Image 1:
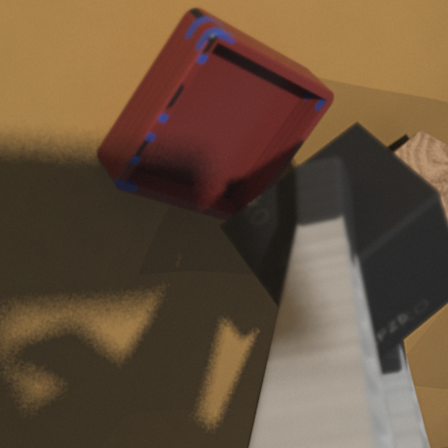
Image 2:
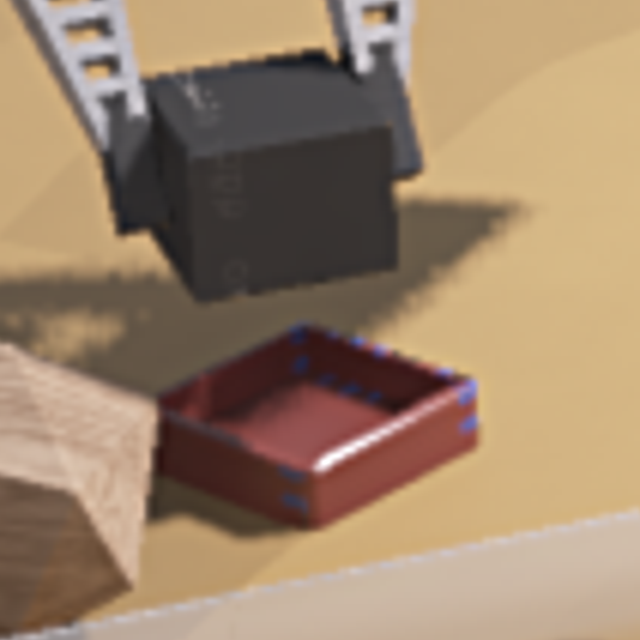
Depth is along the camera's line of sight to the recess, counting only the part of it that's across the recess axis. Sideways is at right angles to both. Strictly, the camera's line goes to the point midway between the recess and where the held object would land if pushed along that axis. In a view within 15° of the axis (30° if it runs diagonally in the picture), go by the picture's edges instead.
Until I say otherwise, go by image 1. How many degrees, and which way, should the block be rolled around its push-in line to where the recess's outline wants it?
27° counterclockwise.
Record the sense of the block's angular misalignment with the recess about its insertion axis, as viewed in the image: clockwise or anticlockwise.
clockwise
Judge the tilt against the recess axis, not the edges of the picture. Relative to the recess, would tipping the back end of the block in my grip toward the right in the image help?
No
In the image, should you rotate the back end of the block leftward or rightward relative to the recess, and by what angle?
Leftward, 2°
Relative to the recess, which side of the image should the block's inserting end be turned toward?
Right
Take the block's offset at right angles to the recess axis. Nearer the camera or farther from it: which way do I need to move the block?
Nearer the camera.
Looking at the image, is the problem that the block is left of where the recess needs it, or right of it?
It's right of it.
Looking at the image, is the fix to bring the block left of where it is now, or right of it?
The fix is to bring it left.
